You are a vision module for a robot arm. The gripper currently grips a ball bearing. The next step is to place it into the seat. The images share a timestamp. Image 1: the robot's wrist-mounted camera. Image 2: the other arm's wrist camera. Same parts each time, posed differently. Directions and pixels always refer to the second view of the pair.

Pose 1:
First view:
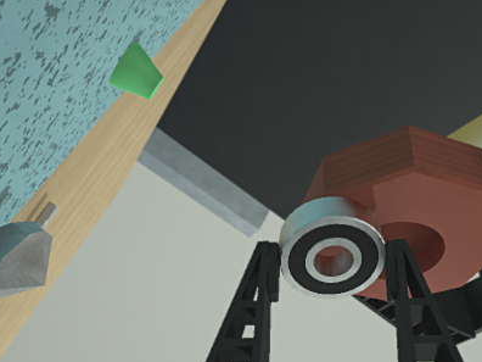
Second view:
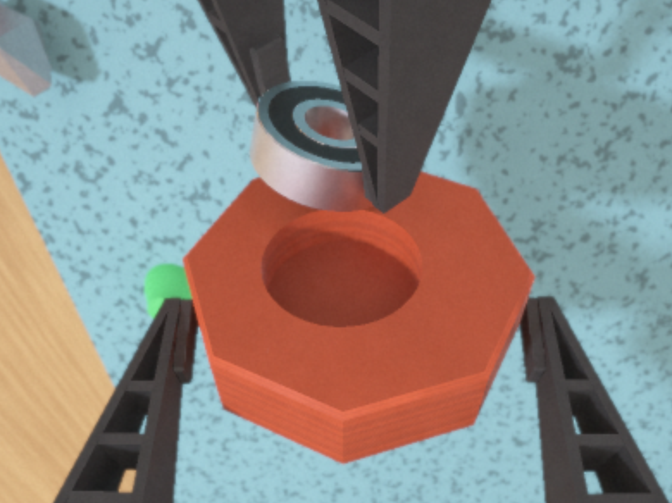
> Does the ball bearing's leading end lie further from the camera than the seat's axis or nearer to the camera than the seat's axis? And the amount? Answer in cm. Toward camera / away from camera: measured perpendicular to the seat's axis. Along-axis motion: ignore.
Further, 2.3 cm

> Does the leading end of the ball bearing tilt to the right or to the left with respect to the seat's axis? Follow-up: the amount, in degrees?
Left, 15 deg

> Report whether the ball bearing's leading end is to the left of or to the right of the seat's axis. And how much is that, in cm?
Left, 0.3 cm

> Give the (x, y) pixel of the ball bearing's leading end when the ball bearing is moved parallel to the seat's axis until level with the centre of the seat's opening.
[323, 179]

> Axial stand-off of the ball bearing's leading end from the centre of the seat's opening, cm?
0.4 cm

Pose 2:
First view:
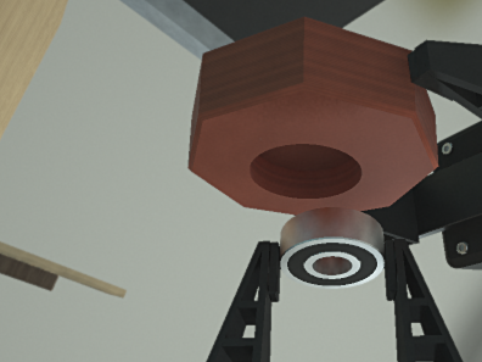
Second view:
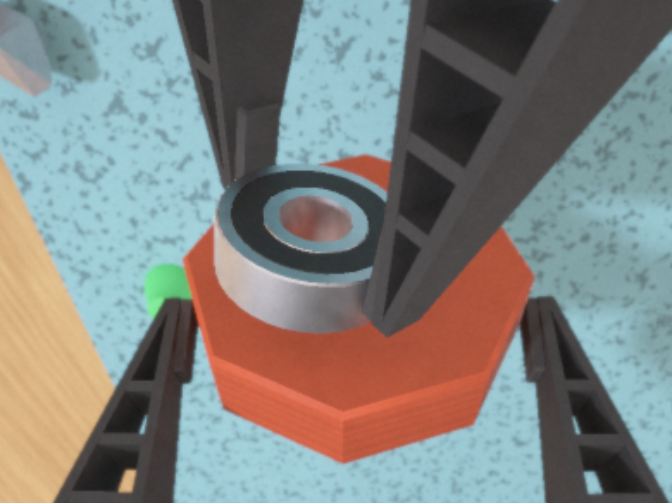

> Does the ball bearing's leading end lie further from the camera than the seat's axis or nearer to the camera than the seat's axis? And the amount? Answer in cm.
Nearer, 1.3 cm

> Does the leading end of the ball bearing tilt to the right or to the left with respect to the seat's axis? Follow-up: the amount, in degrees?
Left, 9 deg

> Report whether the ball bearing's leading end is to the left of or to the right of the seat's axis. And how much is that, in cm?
Left, 0.5 cm

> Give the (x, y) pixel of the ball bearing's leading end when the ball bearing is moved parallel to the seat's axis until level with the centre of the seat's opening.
[313, 318]

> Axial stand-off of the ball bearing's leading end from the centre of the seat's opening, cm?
1.3 cm

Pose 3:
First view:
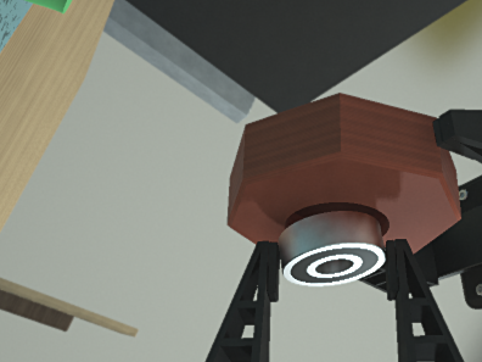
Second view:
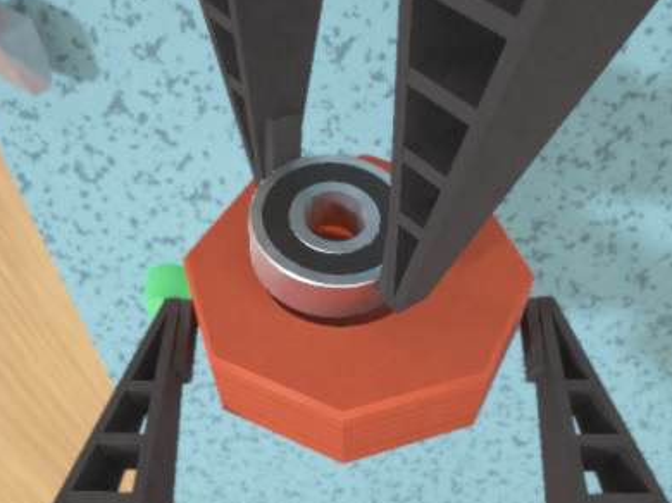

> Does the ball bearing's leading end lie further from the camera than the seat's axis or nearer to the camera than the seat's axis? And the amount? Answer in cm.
Further, 0.1 cm

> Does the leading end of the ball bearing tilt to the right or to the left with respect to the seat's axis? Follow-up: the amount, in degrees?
Left, 6 deg

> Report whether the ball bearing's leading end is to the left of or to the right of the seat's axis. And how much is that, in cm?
Left, 0.2 cm

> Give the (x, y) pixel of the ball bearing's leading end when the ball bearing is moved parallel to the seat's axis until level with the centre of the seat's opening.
[331, 258]

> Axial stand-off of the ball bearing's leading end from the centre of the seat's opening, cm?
0.2 cm

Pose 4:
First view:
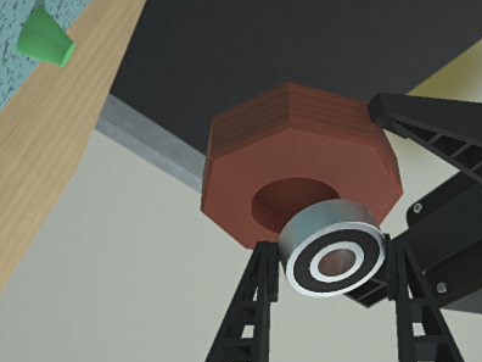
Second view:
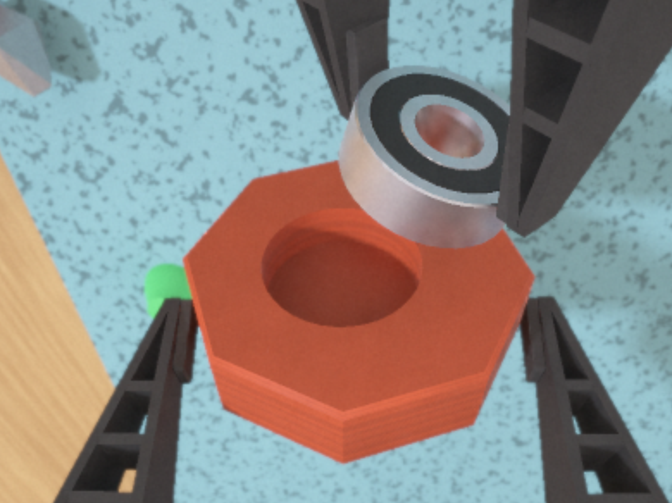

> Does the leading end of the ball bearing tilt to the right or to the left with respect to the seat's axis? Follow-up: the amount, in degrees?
Left, 16 deg

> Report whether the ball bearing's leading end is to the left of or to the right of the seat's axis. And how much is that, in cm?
Right, 1.4 cm

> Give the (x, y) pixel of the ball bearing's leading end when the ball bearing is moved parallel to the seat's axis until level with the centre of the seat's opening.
[416, 263]

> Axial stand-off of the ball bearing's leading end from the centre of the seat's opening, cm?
2.0 cm

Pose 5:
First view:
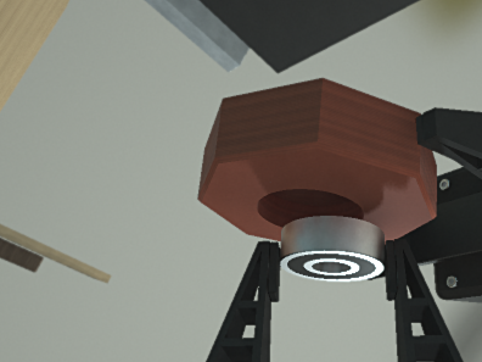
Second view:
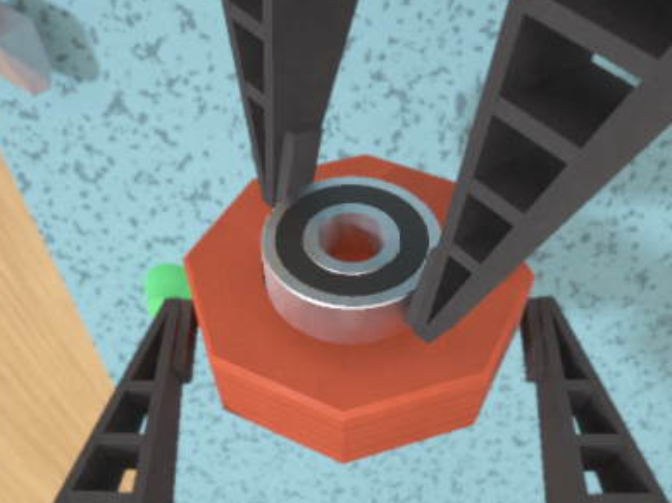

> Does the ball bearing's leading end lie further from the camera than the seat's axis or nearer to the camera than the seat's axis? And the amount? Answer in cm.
Nearer, 0.7 cm

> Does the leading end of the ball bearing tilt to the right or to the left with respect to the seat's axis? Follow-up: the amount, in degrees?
Left, 1 deg

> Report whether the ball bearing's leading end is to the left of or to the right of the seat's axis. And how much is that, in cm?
Right, 0.2 cm

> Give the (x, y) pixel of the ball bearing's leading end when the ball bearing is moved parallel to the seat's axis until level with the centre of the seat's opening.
[351, 293]

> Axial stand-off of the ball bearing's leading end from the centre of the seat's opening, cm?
0.5 cm

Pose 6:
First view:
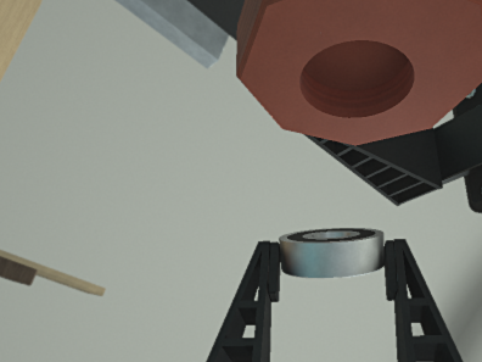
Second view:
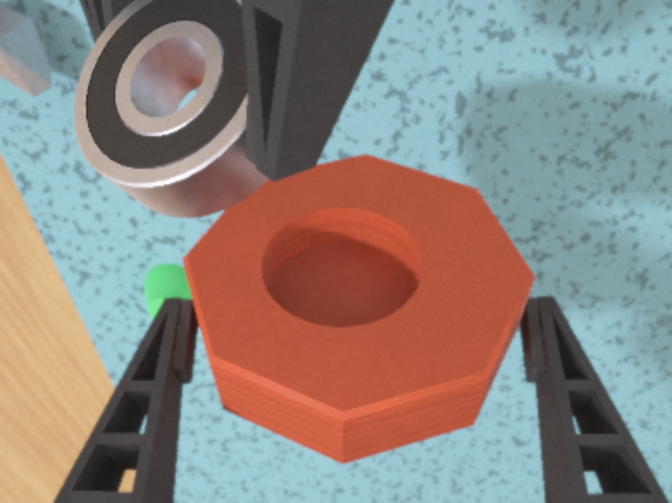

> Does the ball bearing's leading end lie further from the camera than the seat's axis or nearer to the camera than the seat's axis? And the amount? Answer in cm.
Nearer, 0.4 cm

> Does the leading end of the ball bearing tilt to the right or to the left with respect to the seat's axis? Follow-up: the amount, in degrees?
Right, 22 deg

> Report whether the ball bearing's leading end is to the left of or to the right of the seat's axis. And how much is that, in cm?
Left, 1.8 cm

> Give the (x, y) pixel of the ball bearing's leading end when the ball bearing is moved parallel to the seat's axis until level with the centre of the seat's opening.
[241, 288]

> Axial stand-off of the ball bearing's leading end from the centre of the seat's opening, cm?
3.4 cm
